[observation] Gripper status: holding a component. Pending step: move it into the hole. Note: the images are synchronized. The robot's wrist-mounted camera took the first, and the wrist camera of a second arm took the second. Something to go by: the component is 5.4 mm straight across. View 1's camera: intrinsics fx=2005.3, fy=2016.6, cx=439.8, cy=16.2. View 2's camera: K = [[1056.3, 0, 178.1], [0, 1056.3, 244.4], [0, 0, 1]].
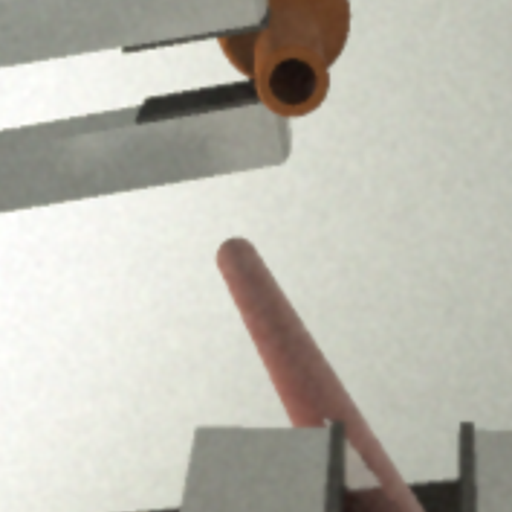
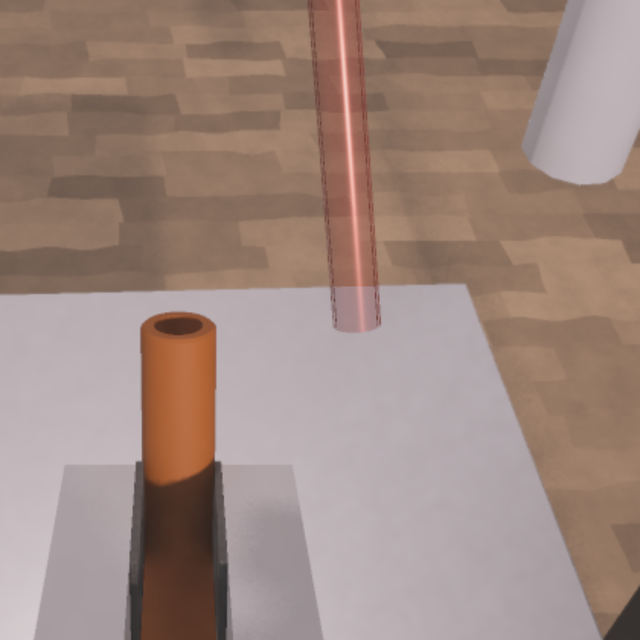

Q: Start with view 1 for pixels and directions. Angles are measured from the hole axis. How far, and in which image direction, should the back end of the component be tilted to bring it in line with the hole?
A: 4° to the left

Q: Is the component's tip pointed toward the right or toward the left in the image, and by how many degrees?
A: Toward the left, 4°

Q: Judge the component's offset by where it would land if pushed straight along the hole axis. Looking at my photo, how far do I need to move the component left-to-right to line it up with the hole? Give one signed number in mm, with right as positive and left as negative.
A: +7.7 mm

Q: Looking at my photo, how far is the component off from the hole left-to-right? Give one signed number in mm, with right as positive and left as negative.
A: -7.7 mm

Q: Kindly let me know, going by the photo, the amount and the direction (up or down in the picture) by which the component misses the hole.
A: Down, 22.0 mm

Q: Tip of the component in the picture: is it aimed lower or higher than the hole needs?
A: lower

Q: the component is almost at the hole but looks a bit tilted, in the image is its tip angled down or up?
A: its tip is angled down.
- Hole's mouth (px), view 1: (293, 81)
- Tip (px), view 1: (236, 257)
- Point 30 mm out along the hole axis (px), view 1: (301, 128)
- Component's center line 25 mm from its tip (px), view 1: (253, 288)
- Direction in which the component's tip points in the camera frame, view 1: [-0.18, -0.02, 0.98]
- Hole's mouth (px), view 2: (178, 325)
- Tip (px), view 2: (356, 325)
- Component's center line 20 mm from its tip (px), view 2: (344, 152)
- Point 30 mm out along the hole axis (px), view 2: (178, 88)
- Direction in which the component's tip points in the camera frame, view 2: [0.11, 0.97, 0.23]
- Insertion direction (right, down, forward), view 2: [0.00, 0.95, 0.33]
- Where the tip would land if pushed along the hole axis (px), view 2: (354, 363)
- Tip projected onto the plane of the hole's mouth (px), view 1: (236, 248)
